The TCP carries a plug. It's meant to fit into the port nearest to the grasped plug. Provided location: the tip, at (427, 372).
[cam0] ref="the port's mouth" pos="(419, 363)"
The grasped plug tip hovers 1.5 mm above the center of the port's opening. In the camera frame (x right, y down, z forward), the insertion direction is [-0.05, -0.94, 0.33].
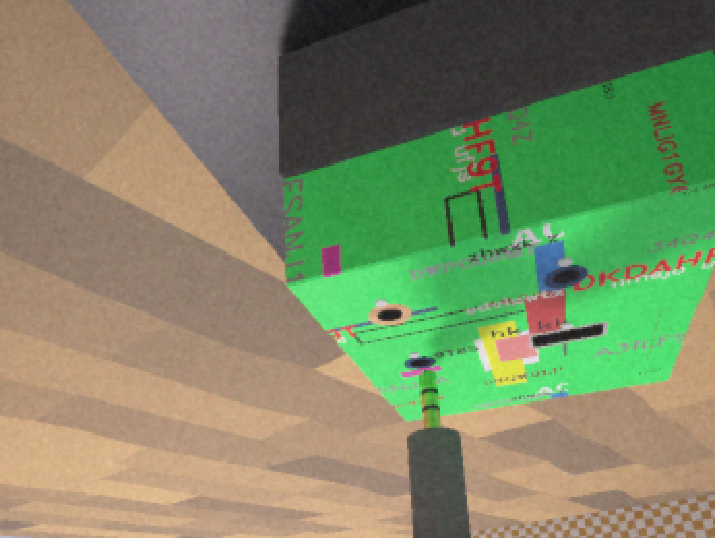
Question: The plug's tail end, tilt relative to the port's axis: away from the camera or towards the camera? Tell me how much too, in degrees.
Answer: Towards, 5°
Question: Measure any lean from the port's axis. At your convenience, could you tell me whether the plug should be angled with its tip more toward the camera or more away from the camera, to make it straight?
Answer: Toward
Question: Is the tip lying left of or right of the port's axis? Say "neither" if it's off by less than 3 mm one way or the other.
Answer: neither
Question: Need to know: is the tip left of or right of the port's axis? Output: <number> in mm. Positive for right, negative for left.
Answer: 1.4
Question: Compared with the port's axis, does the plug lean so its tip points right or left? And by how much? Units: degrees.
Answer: Right, 1°
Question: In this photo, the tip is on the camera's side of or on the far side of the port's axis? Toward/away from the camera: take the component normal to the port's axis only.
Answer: Far side
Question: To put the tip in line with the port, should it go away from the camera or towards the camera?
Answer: Towards
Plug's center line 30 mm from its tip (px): (440, 519)
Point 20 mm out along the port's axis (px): (429, 460)
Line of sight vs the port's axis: 66°
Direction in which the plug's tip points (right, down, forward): [-0.02, -0.92, 0.40]
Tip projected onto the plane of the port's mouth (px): (426, 365)
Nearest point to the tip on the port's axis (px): (420, 370)
